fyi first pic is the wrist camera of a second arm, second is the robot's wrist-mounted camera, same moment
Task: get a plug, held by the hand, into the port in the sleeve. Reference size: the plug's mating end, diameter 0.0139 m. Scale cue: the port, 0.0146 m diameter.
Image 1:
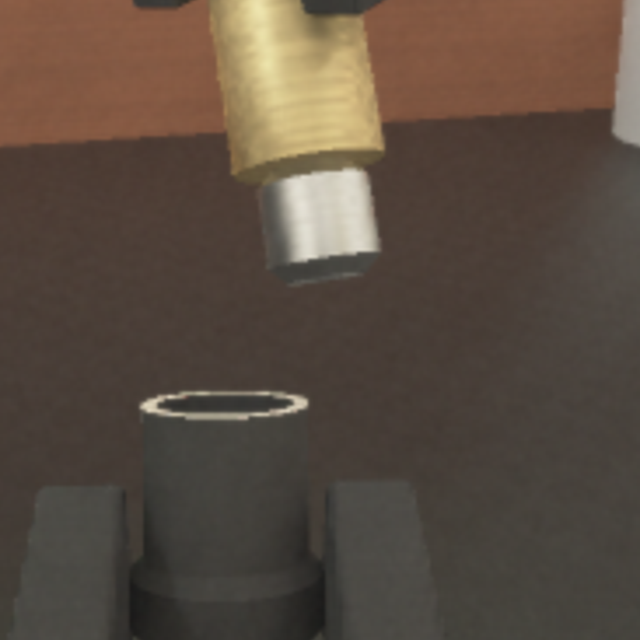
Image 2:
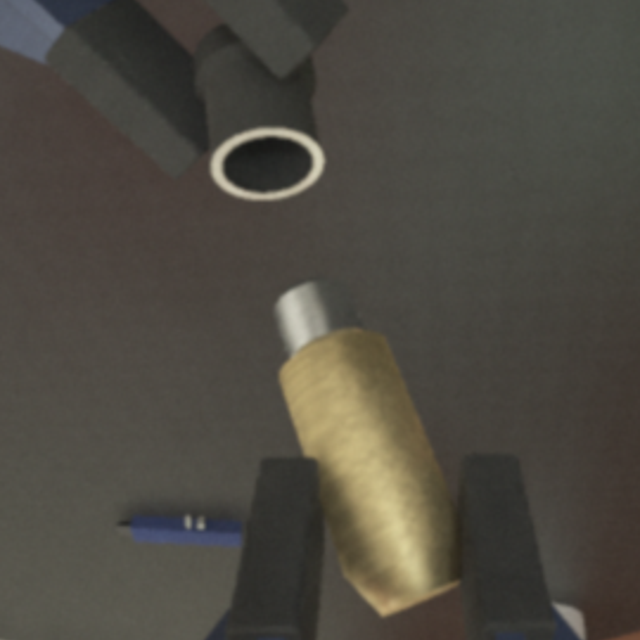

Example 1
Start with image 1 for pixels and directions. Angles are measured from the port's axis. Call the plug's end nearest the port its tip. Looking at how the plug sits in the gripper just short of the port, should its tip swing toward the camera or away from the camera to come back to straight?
Its tip should swing 5.9° away from the camera.
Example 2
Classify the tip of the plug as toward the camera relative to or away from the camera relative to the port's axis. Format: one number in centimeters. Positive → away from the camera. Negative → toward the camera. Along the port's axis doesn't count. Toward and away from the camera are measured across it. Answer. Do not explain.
1.77
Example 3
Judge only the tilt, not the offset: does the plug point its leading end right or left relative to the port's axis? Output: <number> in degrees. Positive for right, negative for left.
7.9
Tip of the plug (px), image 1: (327, 278)
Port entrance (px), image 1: (225, 403)
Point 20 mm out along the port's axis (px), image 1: (222, 212)
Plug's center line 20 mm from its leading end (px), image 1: (302, 120)
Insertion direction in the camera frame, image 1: [0.01, 1.00, -0.04]
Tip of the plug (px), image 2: (308, 292)
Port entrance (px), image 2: (268, 166)
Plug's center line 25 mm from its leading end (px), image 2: (355, 419)
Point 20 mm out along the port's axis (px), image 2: (284, 274)
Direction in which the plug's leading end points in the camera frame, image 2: [-0.37, -0.82, 0.44]
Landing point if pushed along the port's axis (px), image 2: (299, 234)
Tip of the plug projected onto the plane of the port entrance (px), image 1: (328, 380)
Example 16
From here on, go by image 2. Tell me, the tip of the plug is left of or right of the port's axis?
Right
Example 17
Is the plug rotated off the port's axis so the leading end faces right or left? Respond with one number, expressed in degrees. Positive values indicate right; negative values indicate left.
-9.8
